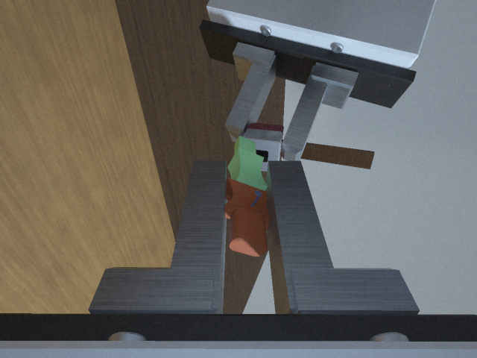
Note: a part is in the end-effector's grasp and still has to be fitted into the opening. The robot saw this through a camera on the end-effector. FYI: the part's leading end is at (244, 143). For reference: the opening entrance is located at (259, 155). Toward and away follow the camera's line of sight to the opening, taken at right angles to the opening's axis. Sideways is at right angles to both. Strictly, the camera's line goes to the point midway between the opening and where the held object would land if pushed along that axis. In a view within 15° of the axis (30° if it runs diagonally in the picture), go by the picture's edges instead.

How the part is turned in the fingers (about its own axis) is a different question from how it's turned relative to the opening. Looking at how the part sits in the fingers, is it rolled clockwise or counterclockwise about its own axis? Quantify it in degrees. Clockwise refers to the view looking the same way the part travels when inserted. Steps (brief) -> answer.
Across its leading end, its midline runs from (236, 139) to (252, 146)
Square in the fingers, that would run from (235, 143) to (253, 143)
So it's rolled about 25° clockwise
=> Clockwise, 25 degrees

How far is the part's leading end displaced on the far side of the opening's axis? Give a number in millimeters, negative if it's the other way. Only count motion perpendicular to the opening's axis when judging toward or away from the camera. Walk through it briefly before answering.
Leading end at (244, 143), opening at (259, 155)
Gap along the axis ≈ 12.5 mm
Pushed straight in, it lands at (250, 132)
Its miss has a component of 18.0 px towards the camera
Scale that way ≈ 2.22 px/mm
Offset = 18.0 / 2.22 = 8.1 mm
=> -8.1

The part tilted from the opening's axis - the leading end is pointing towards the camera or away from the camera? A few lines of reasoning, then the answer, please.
Leading end at (244, 143)
30 mm back along its center line: (246, 199)
If it were straight, that would be at (224, 181)
The difference has a component of 9.7 px away from the camera
At about 2.98 px/mm, that's 9.7 / 2.98 = 3.3 mm
Its back end leans asin(3.3 / 30) = 6° that way, so its leading end points towards the camera
=> Towards

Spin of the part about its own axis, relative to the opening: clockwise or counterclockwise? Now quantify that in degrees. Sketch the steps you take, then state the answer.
Across its leading end, its midline runs from (236, 139) to (252, 146)
Matched to the opening, that would run from (235, 143) to (253, 143)
So it's rolled about 25° clockwise
=> Clockwise, 25 degrees

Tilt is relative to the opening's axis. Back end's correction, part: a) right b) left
b

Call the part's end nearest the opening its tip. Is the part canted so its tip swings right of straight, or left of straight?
Left

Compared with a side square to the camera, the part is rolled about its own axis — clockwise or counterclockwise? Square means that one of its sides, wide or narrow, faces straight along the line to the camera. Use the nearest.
Clockwise

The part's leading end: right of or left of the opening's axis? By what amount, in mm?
Left, 7.3 mm

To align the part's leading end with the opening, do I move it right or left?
Right

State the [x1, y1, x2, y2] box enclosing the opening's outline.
[250, 149, 268, 162]

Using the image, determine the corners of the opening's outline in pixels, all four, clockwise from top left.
(250, 149), (268, 151), (267, 162), (250, 160)

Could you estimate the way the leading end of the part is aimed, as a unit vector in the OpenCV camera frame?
[0.00, -0.64, 0.77]
